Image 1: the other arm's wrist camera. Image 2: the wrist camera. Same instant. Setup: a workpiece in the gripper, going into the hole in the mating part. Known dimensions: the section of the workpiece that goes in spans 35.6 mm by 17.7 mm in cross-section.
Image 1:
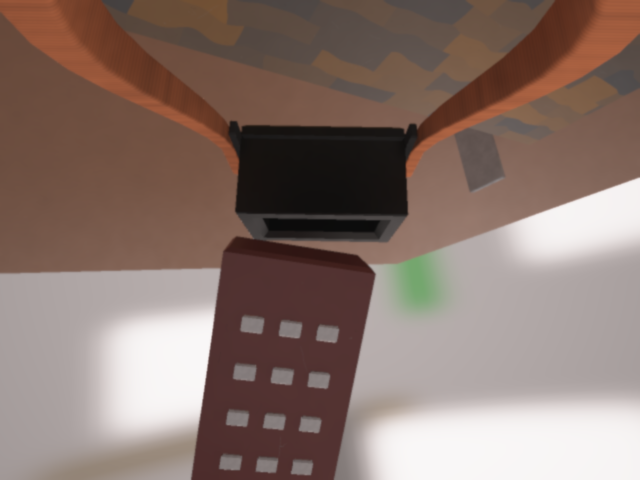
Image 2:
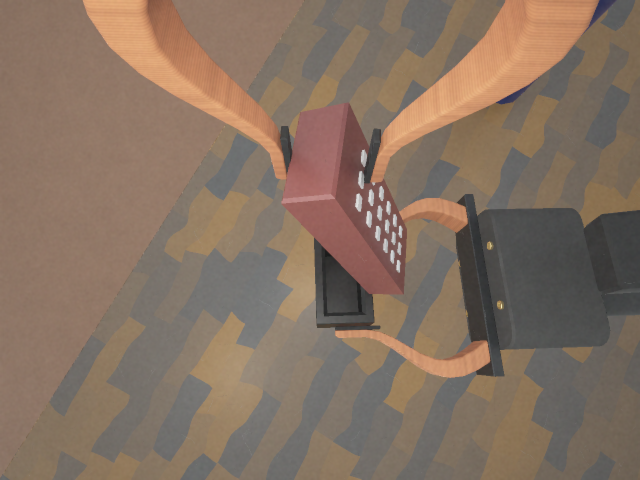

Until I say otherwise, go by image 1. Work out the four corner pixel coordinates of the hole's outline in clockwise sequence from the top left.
(259, 219), (383, 222), (374, 238), (268, 236)
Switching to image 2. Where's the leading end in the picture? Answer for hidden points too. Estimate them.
(389, 261)
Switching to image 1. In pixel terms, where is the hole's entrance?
(321, 229)
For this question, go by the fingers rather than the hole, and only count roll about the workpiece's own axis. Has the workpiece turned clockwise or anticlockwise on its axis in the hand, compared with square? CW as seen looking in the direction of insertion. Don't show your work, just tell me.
clockwise
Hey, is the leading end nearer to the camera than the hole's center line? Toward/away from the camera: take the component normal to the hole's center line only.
yes
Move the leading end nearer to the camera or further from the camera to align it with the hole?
further
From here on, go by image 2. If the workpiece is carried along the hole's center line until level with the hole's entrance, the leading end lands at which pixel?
(385, 267)
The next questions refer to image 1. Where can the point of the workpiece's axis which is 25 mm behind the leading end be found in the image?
(284, 343)
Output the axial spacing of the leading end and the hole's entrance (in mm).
12.5
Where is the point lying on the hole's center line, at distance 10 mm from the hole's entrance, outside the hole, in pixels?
(320, 260)
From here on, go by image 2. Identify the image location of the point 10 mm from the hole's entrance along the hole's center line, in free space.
(344, 274)
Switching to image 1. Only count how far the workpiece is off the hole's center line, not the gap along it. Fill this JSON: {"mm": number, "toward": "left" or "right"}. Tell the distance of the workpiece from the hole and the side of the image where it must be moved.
{"mm": 5.8, "toward": "right"}
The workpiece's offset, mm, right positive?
-5.8 mm
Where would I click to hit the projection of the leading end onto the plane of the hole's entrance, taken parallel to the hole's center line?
(301, 204)
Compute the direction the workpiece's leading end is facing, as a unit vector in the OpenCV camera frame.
[0.17, -0.97, -0.14]
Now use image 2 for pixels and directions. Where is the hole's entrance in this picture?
(343, 278)
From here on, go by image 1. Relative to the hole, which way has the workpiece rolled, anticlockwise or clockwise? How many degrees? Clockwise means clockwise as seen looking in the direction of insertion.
9° clockwise
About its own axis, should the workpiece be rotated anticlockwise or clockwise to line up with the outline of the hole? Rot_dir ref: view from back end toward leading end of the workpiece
anticlockwise
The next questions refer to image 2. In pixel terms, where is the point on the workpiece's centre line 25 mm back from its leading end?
(376, 242)
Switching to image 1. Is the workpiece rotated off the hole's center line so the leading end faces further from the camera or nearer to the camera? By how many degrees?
23° nearer
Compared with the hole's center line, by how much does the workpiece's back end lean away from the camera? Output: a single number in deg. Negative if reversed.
23
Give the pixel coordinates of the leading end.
(300, 251)
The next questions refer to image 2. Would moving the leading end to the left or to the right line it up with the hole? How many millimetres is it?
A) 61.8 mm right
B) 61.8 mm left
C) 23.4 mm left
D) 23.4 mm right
C
